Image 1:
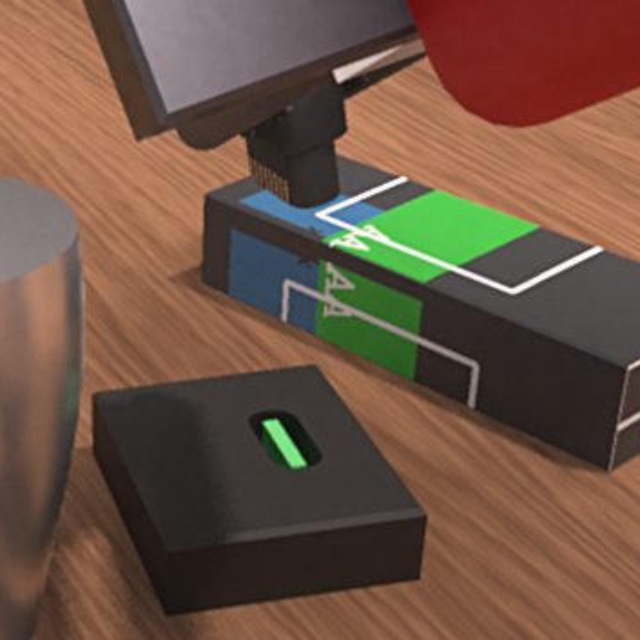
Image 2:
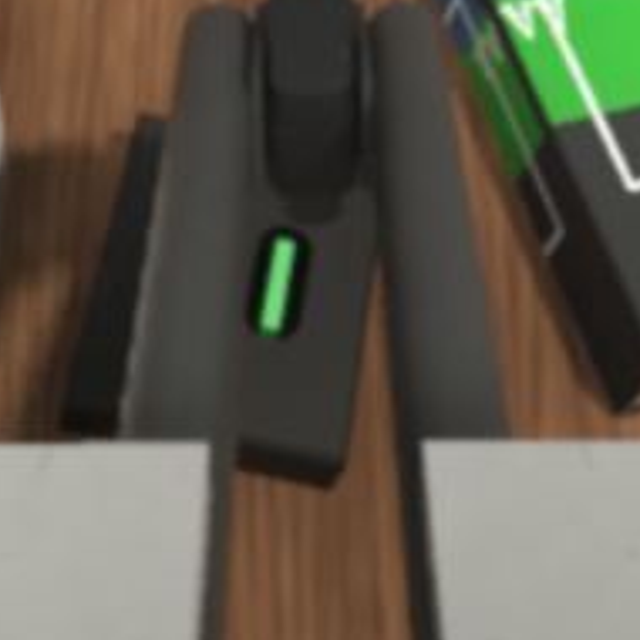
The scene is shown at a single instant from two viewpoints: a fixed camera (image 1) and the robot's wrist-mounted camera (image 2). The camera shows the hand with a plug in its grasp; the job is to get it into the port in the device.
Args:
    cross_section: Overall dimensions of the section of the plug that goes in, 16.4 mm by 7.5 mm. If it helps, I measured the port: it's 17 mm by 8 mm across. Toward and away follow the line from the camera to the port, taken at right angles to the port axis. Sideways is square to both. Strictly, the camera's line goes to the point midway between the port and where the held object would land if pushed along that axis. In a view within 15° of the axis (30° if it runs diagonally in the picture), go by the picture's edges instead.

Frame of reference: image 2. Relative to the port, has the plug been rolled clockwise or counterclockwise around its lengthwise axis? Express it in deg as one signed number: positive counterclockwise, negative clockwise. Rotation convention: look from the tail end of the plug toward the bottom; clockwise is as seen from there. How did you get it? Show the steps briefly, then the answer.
Across its bottom, its midline runs from [279, 162] to [344, 161]
Matched to the port, that would run from [280, 157] to [344, 166]
So it's rolled about 10° counterclockwise
=> 10

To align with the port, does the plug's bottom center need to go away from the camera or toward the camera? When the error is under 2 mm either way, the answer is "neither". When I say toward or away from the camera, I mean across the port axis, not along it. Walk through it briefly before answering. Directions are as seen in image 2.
Image 2: bottom at [312, 161], port at [279, 281]
Image 1: bottom at [294, 185], port at [284, 438]
Let g be the gap along the axis, d the offset away from image 2's camera, and s the offset to the right in image 2
s ≈ -1.7 mm
In image 2 it looks 13.9 mm out along the axis: 0.41 g + 0.91 d + 0.01 s = 13.9
In image 1 it looks 35.0 mm out along the axis: 0.85 g + 0.52 d + 0.1 s = 35.0
Solving: g = 44.2 mm, d = -4.6 mm
=> away

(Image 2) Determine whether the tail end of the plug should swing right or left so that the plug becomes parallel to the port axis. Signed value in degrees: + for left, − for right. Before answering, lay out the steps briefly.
Bottom at [312, 161]
20 mm back along its center line: [311, 69]
If it were straight, that would be at [345, 76]
The difference has a component of 34.4 px left
At about 9.51 px/mm, that's 34.4 / 9.51 = 3.6 mm
Its tail end leans asin(3.6 / 20) = 10° that way, so its bottom points right
=> -10
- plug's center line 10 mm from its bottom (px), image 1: [285, 119]
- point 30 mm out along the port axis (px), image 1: [295, 263]
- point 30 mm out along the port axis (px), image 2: [317, 187]
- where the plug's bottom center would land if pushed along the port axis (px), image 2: [255, 306]
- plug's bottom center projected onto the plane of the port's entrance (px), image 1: [278, 455]
